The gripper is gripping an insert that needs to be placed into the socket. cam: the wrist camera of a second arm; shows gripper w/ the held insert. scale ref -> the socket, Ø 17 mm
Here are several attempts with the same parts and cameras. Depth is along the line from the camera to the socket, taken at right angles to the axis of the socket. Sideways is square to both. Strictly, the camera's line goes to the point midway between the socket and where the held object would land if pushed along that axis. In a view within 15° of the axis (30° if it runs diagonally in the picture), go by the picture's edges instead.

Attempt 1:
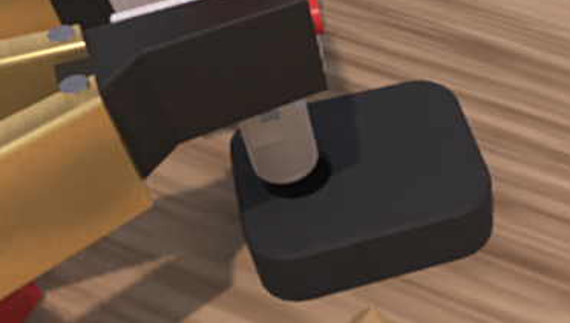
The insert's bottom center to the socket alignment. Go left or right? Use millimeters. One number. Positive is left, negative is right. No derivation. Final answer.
-2

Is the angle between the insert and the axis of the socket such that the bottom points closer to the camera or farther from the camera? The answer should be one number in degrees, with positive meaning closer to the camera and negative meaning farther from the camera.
0

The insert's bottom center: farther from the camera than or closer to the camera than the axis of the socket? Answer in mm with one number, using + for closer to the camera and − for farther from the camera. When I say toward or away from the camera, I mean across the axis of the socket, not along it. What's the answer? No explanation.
+2
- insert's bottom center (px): (286, 161)
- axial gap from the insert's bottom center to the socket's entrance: 7 mm

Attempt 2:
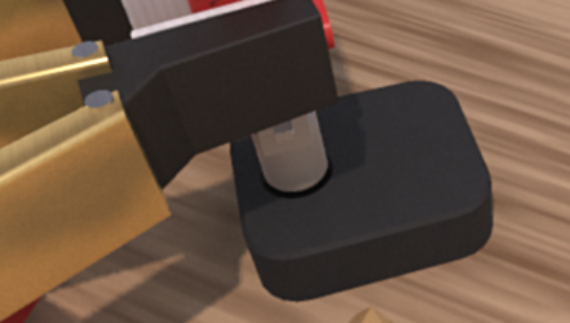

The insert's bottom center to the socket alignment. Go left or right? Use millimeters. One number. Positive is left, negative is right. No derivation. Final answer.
0

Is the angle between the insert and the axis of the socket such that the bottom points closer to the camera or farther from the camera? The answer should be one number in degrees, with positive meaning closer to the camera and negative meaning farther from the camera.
0

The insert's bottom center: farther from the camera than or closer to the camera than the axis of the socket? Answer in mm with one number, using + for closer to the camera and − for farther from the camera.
0
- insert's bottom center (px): (296, 169)
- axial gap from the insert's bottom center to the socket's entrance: 1 mm

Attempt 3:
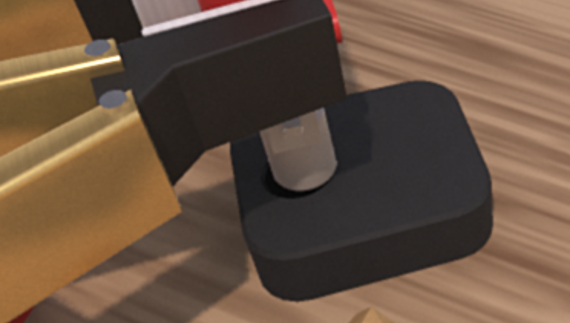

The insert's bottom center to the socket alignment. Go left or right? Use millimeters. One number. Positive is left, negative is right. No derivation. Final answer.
+2

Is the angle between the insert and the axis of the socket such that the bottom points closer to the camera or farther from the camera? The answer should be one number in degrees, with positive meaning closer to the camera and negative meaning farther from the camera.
+2

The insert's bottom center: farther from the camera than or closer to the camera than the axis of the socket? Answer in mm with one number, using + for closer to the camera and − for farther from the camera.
+1
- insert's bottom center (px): (305, 169)
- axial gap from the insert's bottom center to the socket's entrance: 1 mm

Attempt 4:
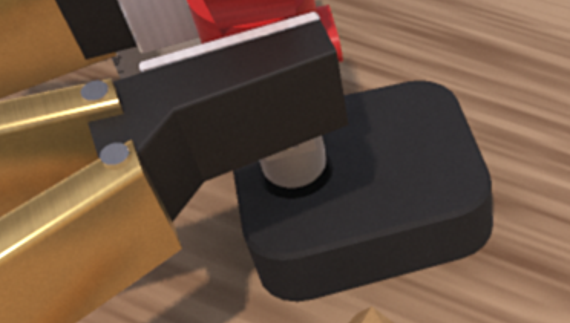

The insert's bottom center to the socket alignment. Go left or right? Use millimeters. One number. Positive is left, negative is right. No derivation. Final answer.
0

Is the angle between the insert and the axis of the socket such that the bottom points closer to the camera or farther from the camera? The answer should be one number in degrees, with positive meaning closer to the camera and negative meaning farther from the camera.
-9

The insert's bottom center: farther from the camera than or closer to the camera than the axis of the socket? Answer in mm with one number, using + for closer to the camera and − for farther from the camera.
0
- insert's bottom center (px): (294, 162)
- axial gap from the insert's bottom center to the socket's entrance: 4 mm

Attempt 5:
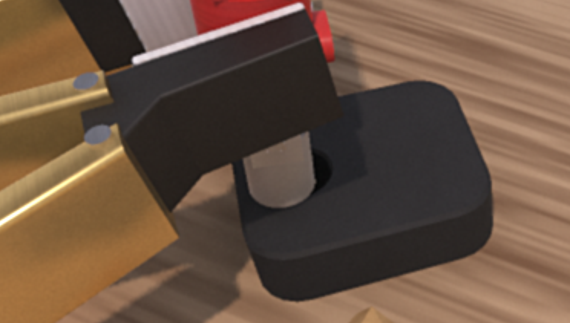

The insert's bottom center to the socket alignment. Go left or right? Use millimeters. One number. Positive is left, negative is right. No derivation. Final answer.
-5

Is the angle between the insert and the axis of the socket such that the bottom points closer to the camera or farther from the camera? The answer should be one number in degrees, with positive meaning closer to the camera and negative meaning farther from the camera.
+2

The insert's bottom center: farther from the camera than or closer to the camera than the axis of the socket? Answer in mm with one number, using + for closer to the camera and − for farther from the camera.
+5
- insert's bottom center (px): (282, 186)
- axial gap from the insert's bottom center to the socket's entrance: 1 mm

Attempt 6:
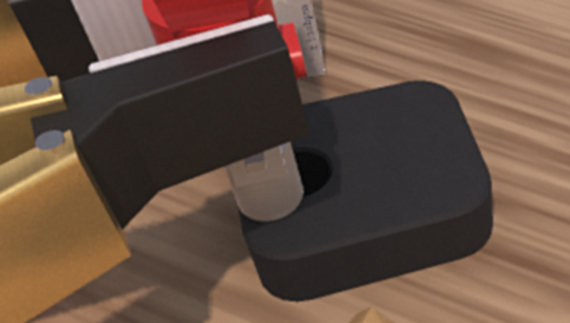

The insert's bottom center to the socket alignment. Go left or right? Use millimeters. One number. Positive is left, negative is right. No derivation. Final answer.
-8

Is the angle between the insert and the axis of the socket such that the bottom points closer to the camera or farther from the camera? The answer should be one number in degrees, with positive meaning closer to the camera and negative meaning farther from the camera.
0

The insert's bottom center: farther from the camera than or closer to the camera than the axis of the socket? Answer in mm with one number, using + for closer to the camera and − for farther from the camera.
+7
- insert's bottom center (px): (271, 197)
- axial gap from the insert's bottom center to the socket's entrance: 1 mm

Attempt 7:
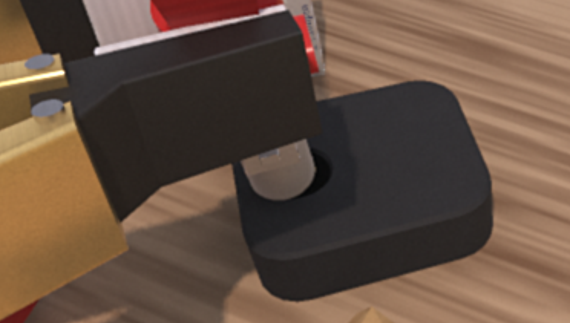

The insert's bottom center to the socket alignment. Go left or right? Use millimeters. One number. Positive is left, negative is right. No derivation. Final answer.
-4

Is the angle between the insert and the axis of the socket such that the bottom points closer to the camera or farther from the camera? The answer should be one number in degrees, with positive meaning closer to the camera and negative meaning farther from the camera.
-9

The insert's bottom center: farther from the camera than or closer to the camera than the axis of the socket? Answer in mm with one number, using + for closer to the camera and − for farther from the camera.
+3
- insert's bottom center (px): (283, 174)
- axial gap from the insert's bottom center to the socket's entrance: 4 mm
